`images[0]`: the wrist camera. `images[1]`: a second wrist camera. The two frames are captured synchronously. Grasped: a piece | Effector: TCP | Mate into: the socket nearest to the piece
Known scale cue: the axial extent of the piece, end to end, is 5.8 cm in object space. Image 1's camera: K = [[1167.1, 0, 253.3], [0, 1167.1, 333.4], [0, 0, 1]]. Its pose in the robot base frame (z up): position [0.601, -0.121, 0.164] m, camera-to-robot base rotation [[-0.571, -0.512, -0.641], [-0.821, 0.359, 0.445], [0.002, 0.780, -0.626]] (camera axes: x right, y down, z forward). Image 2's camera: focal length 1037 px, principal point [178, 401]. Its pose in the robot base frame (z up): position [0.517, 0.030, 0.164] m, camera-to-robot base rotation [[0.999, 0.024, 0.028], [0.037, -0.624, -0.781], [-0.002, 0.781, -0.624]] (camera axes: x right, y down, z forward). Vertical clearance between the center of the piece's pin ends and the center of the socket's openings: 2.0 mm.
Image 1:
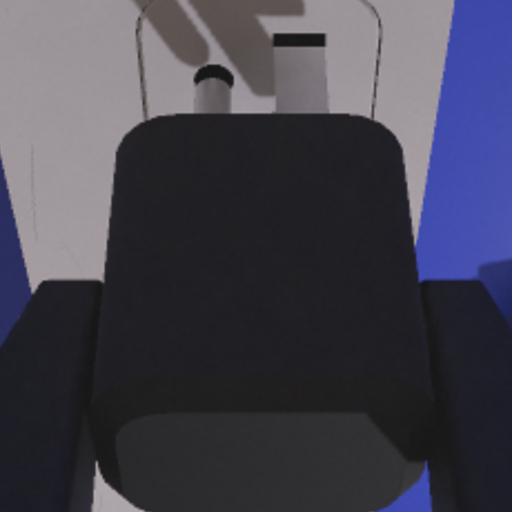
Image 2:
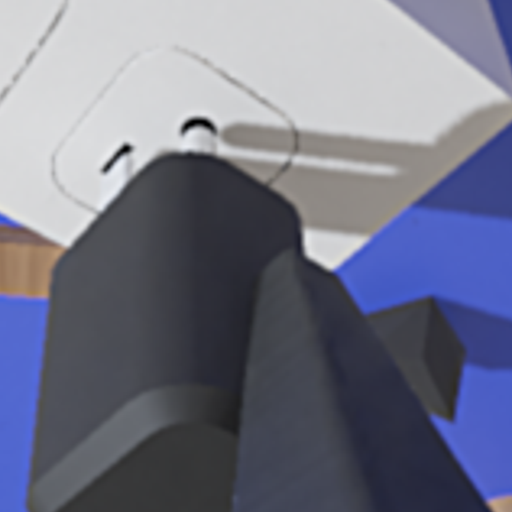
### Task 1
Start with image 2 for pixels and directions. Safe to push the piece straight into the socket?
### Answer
Yes. It's lined up and straight, so guide it straight in.
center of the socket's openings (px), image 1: [258, 80]
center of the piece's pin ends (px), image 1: [258, 89]
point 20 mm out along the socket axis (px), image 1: [259, 187]
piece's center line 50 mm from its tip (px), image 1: [261, 404]
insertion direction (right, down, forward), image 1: [0.00, -0.78, 0.63]
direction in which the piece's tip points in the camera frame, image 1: [-0.01, -0.78, 0.63]
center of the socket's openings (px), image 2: [173, 158]
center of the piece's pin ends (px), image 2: [174, 166]
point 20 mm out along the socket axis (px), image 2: [172, 253]
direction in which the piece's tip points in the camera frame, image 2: [0.00, -0.78, 0.62]
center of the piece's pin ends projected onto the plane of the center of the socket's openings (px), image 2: [174, 158]
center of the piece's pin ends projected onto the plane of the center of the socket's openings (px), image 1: [258, 80]
